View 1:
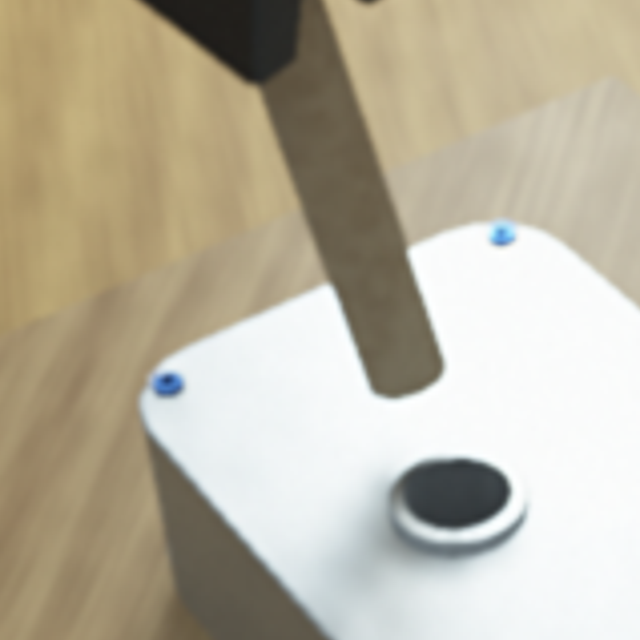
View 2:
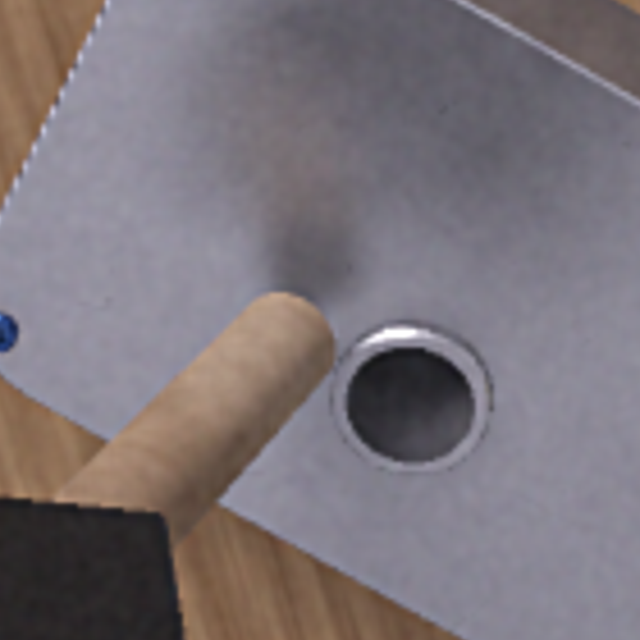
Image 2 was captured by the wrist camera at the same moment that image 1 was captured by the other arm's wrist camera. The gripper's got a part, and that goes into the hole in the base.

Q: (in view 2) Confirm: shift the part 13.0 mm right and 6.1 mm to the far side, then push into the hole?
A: Not yet. Swing the part's back end 13° right and 4° to the near side, pivoting on its tip. Then make that move, and push it straight in.
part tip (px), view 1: x=407, y=375
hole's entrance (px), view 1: x=458, y=493
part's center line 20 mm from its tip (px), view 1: x=356, y=231
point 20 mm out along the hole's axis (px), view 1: x=446, y=356
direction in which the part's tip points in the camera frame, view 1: [0.26, 0.80, 0.55]
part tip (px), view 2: x=286, y=341
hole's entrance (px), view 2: x=410, y=405
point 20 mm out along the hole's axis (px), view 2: x=385, y=510
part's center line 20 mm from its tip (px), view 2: x=195, y=438
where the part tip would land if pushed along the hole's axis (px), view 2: x=297, y=313
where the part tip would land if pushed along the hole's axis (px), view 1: x=412, y=417
